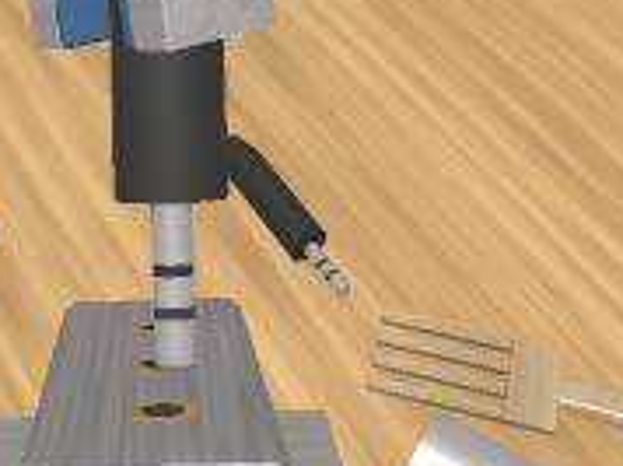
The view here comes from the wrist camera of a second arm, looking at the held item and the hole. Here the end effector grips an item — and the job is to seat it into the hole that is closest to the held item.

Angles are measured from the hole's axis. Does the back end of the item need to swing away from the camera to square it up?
No
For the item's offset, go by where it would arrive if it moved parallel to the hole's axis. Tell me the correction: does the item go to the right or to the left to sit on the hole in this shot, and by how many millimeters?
To the left, 1 millimeter
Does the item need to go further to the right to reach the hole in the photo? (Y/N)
N
